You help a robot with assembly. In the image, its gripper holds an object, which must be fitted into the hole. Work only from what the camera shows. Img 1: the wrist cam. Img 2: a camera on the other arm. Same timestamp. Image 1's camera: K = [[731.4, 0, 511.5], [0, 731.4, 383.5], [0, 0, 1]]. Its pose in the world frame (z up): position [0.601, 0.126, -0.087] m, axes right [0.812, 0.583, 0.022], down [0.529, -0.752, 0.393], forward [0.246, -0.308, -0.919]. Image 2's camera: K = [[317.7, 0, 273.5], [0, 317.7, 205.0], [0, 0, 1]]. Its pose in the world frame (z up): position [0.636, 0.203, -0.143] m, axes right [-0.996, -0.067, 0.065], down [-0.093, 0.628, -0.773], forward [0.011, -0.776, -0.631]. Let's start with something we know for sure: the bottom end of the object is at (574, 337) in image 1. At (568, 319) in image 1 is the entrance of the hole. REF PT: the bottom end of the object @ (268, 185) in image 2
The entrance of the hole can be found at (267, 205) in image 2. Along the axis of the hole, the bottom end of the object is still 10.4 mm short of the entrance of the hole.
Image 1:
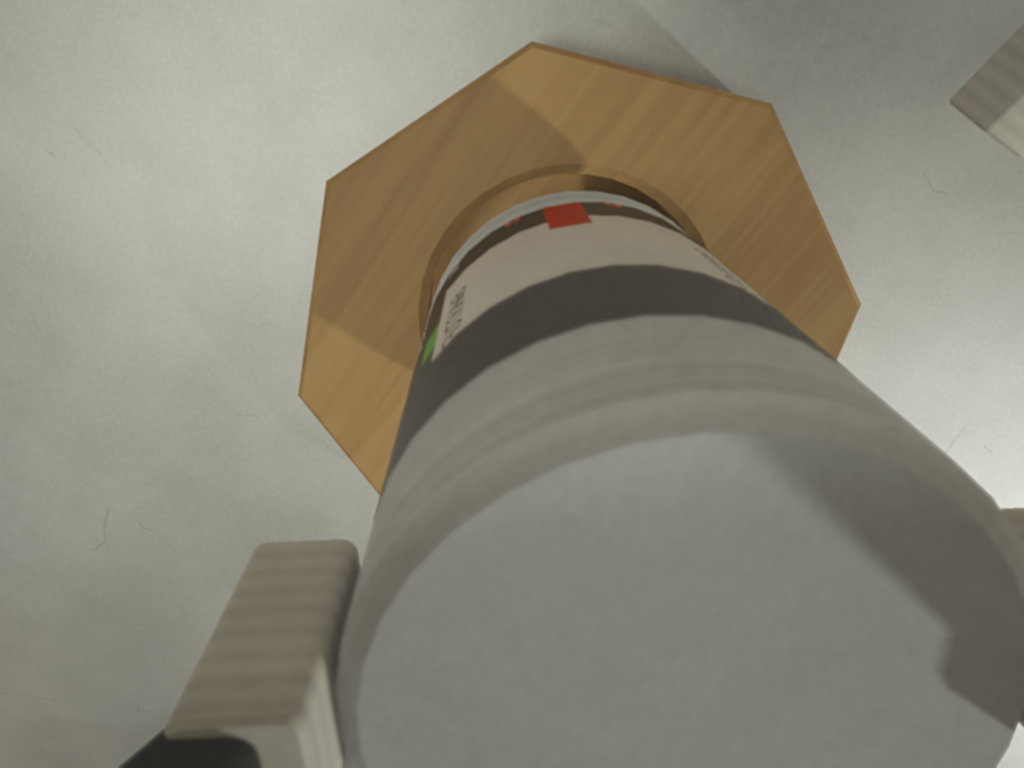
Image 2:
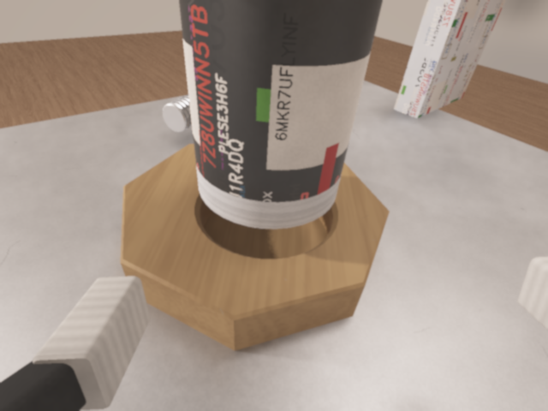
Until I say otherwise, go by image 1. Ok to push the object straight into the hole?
Yes. It's lined up and straight, so guide it straight in.
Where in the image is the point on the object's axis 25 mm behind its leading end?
(589, 388)
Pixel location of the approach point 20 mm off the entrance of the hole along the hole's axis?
(579, 353)
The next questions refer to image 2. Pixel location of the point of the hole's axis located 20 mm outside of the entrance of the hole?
(269, 166)
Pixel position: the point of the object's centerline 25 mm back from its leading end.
(271, 130)
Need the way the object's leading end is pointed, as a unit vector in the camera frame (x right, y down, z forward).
[-0.07, 0.77, 0.63]
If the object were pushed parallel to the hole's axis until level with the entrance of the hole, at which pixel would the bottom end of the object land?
(266, 205)
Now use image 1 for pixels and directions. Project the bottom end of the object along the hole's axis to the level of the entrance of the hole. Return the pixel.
(569, 320)
